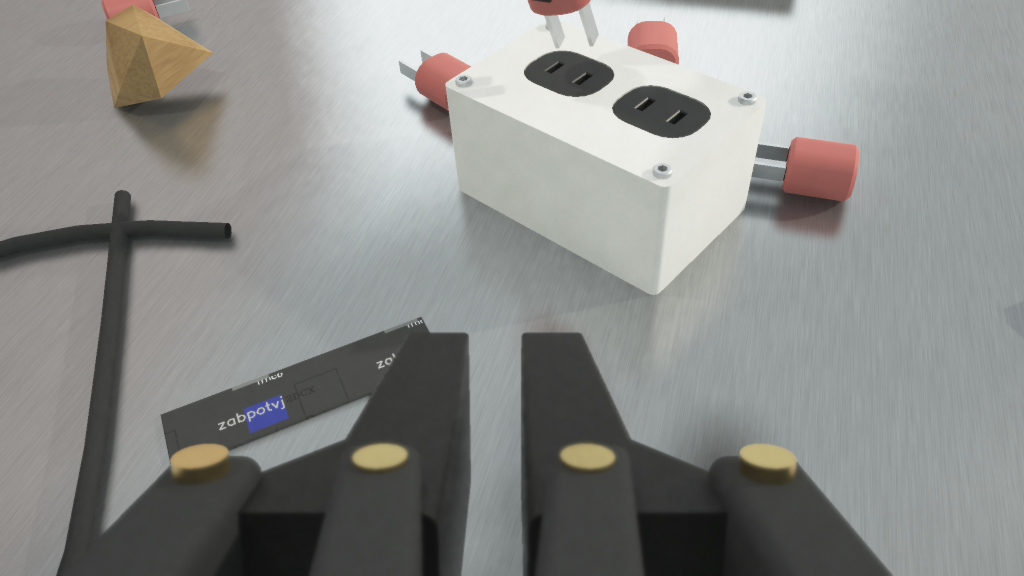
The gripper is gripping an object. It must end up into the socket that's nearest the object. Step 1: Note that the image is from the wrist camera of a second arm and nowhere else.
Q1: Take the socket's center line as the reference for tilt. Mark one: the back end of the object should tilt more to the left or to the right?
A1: right
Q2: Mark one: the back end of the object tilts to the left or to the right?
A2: left
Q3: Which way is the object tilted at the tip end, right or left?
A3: Right
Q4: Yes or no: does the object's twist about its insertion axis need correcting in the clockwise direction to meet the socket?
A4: Yes
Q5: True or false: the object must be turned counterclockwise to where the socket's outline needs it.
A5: False
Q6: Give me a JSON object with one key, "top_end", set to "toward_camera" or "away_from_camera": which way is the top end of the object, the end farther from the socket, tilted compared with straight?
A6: {"top_end": "toward_camera"}
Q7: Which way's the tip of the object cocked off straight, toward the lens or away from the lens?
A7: Away
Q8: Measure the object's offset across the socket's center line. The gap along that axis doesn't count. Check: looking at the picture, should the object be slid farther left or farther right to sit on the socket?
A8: Farther left
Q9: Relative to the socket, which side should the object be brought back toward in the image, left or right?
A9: Left
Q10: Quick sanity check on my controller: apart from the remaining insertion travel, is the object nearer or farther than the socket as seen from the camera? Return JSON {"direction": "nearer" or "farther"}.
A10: {"direction": "nearer"}
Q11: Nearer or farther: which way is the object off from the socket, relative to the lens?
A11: Nearer
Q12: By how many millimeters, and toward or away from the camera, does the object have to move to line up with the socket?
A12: 1.1 mm away from the camera.
